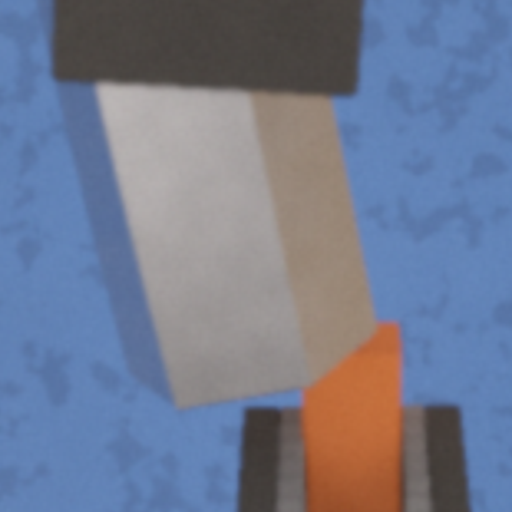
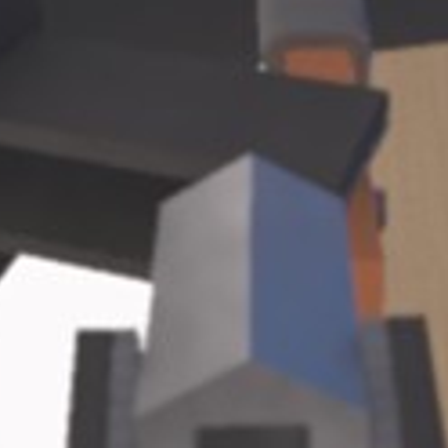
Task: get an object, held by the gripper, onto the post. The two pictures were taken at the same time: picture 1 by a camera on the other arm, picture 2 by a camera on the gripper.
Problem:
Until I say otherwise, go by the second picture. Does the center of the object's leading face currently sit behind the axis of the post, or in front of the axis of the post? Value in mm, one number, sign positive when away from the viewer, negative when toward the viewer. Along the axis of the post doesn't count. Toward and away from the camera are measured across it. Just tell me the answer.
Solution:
-9.4
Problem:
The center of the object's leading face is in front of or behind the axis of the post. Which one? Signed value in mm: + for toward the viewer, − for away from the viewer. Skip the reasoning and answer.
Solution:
9.4
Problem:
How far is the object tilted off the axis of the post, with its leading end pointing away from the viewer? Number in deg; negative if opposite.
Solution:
10
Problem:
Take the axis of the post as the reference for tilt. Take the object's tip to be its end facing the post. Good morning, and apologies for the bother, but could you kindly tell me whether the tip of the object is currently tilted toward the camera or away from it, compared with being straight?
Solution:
Away
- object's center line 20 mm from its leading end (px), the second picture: [253, 340]
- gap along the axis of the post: 2.1 mm
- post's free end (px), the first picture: [351, 338]
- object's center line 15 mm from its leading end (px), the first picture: [215, 195]
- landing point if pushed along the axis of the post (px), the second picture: [252, 236]
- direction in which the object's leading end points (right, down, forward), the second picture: [-0.02, -0.40, 0.92]
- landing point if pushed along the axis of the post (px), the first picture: [253, 378]
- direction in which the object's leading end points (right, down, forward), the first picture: [0.18, 0.94, 0.28]
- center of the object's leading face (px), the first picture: [252, 355]
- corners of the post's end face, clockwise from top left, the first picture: [303, 322], [398, 321], [402, 354], [300, 356]
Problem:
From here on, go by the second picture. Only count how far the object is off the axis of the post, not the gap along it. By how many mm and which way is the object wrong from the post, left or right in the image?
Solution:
9.8 mm left
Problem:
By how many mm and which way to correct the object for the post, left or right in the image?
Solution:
9.8 mm right
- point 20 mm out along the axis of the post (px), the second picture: [357, 414]
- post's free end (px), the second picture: [343, 294]
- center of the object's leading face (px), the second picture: [253, 248]
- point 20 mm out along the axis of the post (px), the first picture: [348, 134]
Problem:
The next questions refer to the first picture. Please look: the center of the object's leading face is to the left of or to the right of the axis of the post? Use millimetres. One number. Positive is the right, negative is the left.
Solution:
-9.2
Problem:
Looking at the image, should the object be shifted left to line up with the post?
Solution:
No
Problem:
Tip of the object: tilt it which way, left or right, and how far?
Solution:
10° to the left
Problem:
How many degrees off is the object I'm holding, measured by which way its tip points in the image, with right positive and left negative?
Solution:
10°
